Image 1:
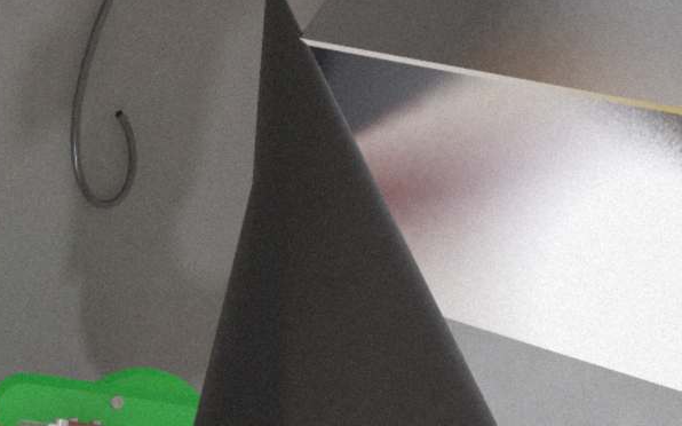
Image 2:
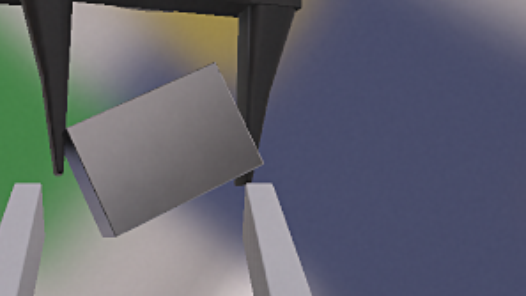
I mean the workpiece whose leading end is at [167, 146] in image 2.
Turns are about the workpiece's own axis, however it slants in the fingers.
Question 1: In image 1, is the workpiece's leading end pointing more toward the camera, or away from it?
away
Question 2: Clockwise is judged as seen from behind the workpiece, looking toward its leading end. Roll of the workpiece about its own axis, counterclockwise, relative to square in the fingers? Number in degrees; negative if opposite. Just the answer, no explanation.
-28
